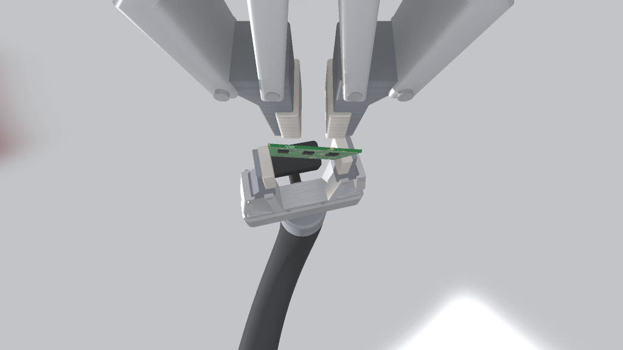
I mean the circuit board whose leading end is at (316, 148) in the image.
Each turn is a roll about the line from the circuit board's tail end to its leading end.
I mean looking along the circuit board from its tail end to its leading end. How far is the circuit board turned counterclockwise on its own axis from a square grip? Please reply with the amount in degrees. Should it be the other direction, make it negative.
14
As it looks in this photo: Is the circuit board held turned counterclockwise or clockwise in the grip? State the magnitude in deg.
clockwise, 14°
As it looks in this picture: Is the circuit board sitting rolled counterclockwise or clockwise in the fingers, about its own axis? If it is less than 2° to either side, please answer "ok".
clockwise
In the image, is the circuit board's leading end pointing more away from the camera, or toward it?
toward
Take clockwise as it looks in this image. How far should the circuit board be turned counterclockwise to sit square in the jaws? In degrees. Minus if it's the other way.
14
